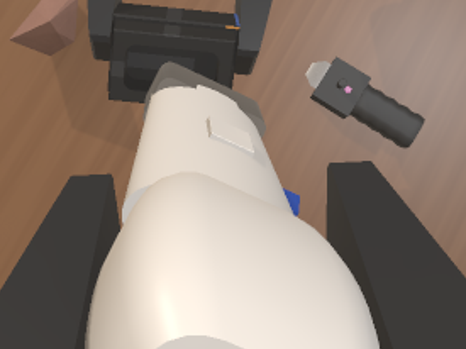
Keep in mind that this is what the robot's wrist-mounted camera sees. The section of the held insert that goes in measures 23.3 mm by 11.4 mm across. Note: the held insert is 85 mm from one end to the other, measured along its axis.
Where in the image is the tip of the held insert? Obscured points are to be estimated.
(202, 102)
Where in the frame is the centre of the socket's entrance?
(170, 71)
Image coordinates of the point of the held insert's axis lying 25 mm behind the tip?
(208, 152)
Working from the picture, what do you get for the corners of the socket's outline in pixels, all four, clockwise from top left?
(125, 43), (220, 53), (215, 98), (122, 89)
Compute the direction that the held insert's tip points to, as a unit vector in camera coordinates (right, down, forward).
[0.00, -0.22, 0.97]
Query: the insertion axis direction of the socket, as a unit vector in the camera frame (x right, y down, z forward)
[0.04, -0.24, 0.97]
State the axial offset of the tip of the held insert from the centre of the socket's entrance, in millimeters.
27.7
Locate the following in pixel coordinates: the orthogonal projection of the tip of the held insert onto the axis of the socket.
(165, 113)
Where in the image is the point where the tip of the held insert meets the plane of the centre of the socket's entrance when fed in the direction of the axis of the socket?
(201, 62)
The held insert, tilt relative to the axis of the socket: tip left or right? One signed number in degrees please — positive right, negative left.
-2
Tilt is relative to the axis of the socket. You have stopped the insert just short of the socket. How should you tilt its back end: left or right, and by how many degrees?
Left, 2°
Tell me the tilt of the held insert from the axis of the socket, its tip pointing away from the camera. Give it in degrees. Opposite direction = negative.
1
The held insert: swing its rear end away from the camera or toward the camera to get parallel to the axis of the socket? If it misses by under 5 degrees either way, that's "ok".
ok
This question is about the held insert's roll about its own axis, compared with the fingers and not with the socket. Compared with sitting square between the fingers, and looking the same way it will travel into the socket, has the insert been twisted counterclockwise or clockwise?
clockwise
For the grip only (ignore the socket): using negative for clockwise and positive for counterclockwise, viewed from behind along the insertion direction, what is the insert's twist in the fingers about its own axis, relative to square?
-30°
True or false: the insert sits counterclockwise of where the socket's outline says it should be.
False.
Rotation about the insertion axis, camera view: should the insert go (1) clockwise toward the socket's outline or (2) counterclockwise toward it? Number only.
2
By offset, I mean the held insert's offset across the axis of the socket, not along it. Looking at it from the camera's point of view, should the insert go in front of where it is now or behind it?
behind
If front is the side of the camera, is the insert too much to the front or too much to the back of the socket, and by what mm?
Too much to the front, 3.0 mm.
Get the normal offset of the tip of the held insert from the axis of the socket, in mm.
8.3
